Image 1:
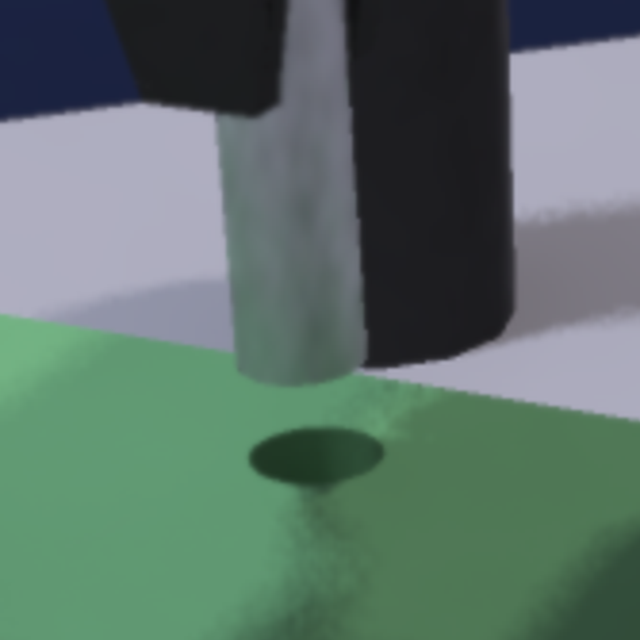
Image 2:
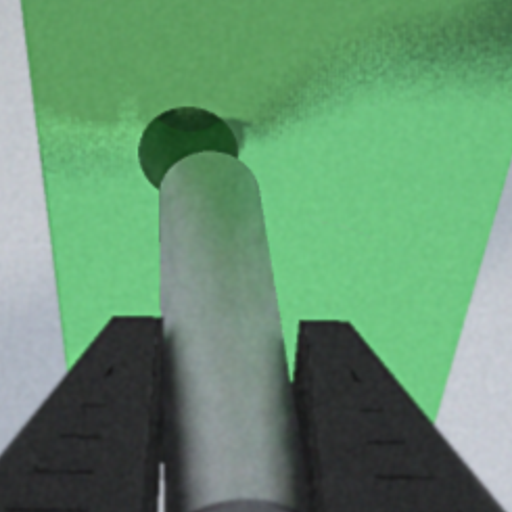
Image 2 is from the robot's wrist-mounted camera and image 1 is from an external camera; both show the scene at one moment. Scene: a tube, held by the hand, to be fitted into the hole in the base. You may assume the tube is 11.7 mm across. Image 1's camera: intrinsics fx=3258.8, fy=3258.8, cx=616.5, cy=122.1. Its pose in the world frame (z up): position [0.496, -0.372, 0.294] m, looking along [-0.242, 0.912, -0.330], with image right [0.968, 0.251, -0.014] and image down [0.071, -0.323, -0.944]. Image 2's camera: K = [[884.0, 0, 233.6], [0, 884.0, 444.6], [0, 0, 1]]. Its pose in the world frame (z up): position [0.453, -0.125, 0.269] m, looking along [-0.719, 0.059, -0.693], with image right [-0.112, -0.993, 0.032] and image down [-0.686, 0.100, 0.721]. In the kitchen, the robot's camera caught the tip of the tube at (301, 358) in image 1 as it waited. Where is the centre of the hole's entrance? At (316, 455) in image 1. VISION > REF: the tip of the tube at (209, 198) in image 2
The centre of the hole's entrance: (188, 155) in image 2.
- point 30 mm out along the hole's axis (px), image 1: (301, 146)
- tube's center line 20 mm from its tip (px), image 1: (285, 151)
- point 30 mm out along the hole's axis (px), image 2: (187, 302)
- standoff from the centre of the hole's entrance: 11 mm
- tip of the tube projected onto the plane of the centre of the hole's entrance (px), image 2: (208, 153)
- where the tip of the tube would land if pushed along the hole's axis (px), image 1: (306, 466)
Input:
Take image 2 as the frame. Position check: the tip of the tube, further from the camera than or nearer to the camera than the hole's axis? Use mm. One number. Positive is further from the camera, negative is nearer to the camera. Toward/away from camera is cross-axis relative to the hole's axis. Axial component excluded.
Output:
0
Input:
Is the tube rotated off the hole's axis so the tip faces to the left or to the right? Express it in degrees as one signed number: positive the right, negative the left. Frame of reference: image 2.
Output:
-2
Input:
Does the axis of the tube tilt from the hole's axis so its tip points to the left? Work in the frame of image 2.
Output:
yes
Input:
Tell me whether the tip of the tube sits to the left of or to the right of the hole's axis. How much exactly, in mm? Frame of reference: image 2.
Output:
right, 2 mm
